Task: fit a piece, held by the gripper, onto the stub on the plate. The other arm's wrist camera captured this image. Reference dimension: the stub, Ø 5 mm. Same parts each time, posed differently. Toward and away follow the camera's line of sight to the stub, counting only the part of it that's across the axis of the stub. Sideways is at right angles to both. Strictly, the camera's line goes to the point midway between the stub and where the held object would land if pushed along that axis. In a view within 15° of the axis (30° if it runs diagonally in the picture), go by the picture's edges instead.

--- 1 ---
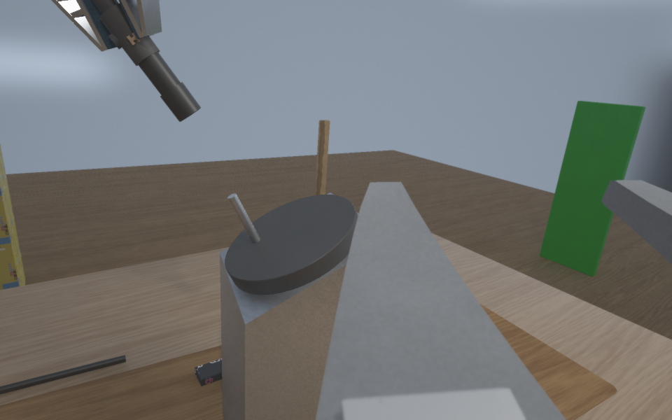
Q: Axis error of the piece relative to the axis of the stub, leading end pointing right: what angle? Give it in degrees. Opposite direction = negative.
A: 9

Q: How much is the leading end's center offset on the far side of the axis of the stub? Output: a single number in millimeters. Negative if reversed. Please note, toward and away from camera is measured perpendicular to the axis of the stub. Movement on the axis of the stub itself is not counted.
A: 2

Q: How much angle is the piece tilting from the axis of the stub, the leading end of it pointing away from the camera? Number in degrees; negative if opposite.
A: -5

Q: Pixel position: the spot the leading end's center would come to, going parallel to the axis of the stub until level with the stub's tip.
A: [233, 193]

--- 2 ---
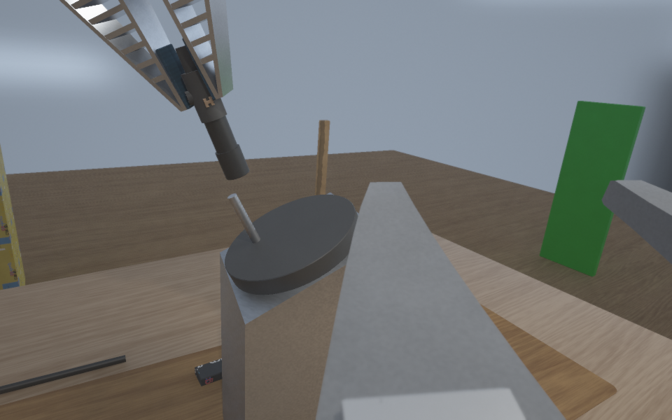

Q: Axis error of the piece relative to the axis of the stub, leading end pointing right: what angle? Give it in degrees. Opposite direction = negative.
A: -5

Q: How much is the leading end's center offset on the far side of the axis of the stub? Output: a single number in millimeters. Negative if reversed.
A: -7

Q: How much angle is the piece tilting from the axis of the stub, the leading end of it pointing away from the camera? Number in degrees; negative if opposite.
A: -1

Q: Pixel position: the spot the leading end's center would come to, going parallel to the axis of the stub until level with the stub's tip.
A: [247, 192]

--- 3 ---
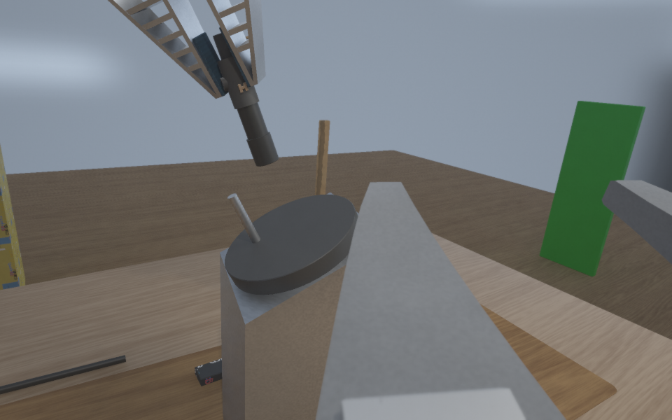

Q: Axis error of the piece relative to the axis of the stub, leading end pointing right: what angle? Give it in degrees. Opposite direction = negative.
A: -6

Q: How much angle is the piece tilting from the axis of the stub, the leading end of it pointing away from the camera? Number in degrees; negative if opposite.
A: -5

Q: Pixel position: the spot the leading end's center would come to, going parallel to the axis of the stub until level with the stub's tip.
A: [275, 178]

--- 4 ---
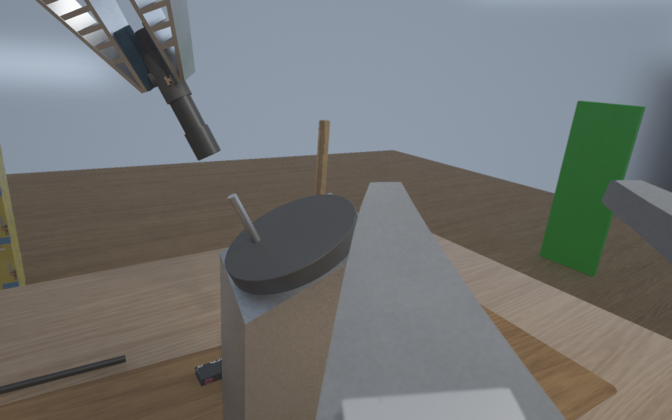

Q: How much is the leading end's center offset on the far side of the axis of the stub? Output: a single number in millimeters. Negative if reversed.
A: 0

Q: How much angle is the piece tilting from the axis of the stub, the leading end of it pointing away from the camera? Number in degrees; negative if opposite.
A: -12

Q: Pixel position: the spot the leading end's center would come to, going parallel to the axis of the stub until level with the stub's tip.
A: [231, 195]

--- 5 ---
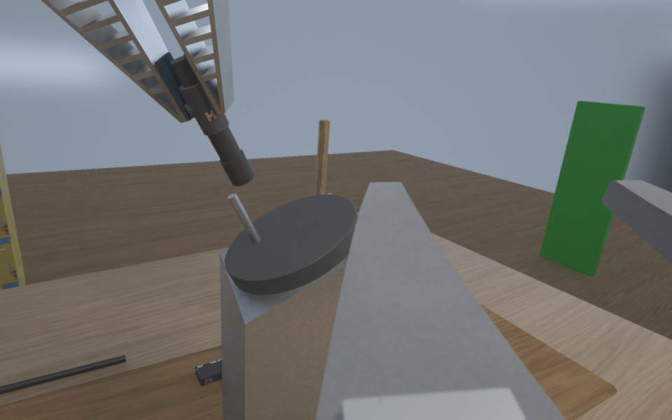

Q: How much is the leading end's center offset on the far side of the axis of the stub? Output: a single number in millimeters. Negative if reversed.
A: -7

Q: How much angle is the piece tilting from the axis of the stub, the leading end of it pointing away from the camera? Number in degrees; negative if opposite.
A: 10

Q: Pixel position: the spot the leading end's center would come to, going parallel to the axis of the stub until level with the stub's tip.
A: [250, 191]

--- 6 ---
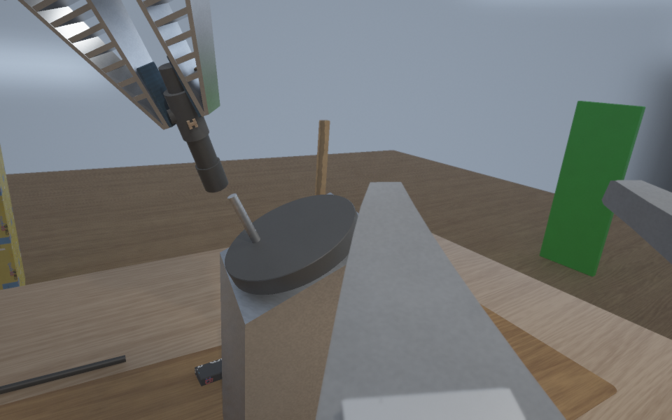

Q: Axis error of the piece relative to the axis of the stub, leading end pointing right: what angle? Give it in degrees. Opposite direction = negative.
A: -6

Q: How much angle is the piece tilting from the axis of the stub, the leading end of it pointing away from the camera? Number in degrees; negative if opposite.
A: 14

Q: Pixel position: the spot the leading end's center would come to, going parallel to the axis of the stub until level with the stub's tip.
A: [224, 199]

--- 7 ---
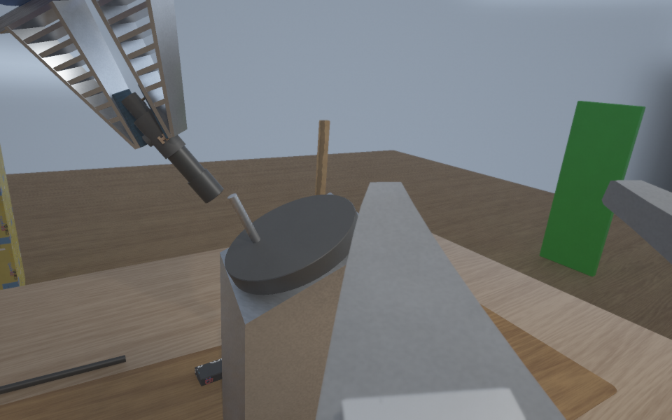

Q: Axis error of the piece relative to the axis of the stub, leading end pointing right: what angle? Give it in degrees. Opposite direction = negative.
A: 11

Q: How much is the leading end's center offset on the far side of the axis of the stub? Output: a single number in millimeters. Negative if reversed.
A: 7

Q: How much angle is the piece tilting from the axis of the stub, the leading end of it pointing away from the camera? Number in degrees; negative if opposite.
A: -10

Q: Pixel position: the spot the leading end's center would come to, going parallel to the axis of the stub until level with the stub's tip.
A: [216, 198]

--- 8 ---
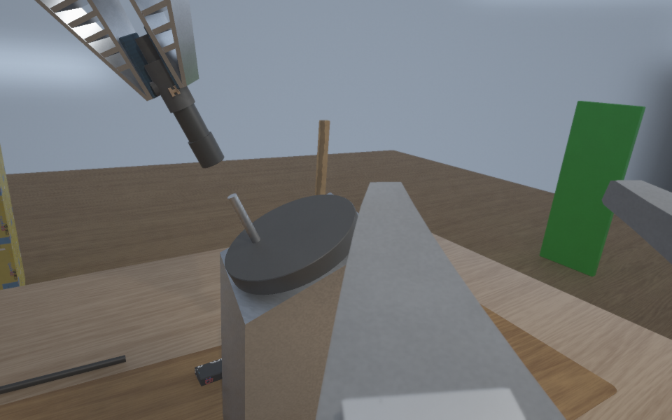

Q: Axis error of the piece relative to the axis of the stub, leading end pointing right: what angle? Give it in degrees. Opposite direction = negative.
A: 0

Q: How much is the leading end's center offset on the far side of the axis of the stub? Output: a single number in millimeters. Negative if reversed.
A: 0

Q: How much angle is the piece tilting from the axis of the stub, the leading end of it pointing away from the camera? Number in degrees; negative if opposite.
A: 0

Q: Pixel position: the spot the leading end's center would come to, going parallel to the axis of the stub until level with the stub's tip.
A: [231, 195]
